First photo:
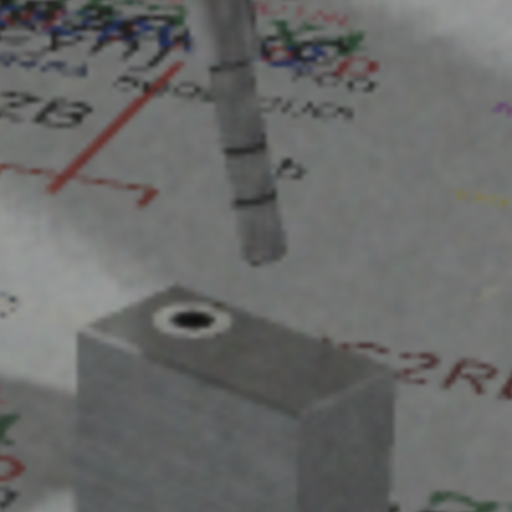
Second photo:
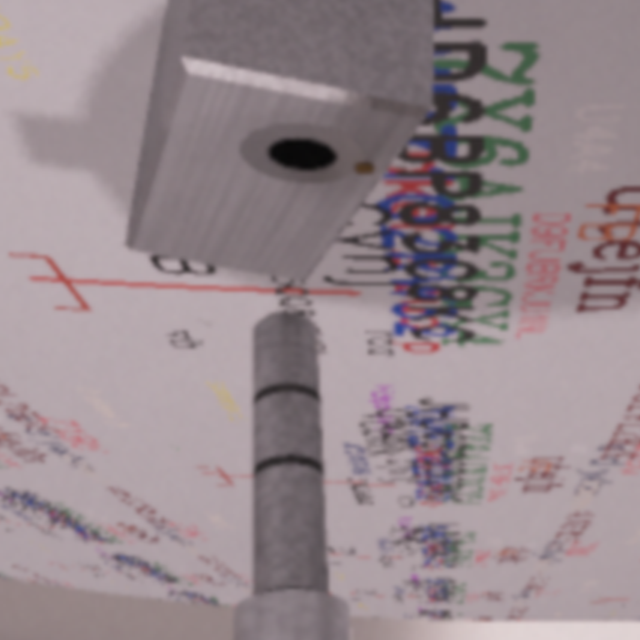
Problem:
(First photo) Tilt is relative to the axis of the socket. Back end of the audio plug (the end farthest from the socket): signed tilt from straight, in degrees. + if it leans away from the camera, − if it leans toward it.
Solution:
13.4°
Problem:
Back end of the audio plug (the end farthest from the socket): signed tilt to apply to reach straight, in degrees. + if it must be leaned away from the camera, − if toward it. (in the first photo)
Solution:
-13.4°
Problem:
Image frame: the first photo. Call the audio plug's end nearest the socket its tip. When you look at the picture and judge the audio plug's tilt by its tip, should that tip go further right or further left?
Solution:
The tip should go further left.
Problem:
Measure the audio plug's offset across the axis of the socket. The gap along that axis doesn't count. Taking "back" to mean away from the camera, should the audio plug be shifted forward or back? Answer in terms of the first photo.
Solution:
back
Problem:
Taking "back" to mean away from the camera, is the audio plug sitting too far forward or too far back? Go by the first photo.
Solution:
too far forward
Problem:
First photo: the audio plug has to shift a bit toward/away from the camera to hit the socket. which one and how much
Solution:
away, 5.7 mm
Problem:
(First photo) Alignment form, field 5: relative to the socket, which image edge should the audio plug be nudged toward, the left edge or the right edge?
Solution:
Left edge
